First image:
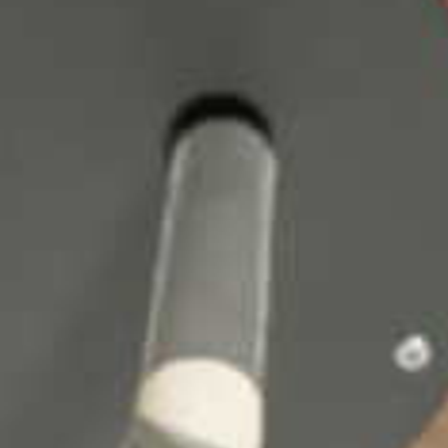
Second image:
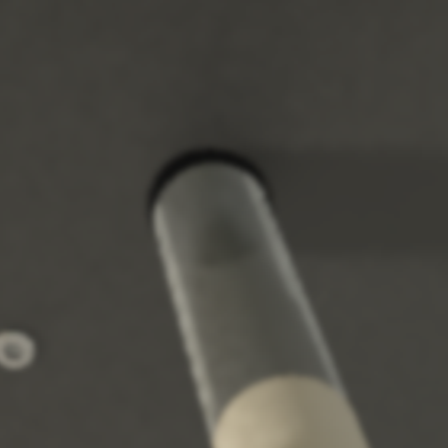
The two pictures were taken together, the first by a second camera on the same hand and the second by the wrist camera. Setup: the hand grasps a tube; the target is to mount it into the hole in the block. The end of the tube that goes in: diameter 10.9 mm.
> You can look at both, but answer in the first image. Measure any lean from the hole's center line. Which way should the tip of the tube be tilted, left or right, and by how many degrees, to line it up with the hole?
Left, 3.2 degrees

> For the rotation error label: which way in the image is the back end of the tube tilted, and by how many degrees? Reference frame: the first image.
Left, 3.2°

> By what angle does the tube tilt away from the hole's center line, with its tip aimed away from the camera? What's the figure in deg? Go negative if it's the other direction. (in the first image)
-6.2

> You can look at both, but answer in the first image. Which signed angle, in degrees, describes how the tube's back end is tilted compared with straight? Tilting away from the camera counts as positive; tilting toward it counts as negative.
+6.2°

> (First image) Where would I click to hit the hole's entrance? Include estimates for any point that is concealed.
(218, 147)

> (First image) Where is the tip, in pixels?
(224, 162)

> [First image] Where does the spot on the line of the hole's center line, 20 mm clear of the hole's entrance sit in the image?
(218, 229)

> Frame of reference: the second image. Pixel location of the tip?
(211, 215)

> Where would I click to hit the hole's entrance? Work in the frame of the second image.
(210, 208)

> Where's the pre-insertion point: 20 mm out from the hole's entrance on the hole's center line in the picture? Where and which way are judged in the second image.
(213, 302)

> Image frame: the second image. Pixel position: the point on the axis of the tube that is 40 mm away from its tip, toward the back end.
(281, 425)

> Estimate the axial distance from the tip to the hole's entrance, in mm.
3.3 mm

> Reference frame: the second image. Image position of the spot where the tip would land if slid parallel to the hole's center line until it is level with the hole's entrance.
(210, 201)

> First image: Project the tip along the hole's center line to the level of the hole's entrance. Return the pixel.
(223, 150)

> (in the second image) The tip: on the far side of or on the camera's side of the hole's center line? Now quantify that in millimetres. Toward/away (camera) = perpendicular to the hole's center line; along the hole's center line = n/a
Camera's side, 0.7 mm

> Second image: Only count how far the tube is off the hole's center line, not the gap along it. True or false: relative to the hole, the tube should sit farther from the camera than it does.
True

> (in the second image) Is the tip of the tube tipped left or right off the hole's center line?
Left

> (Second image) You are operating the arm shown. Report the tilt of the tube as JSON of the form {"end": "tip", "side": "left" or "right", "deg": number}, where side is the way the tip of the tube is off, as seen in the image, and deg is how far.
{"end": "tip", "side": "left", "deg": 7.0}
